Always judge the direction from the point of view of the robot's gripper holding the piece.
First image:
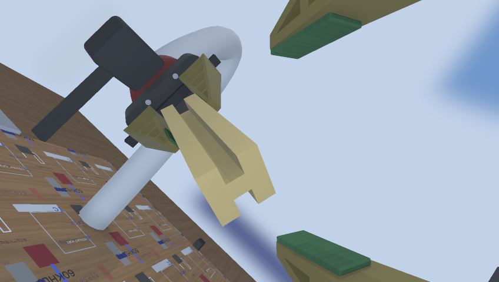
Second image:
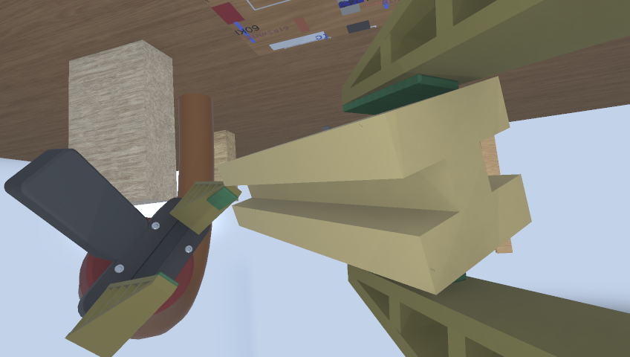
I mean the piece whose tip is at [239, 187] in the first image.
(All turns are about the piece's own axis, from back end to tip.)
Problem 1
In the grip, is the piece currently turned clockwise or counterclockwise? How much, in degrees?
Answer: Counterclockwise, 18°
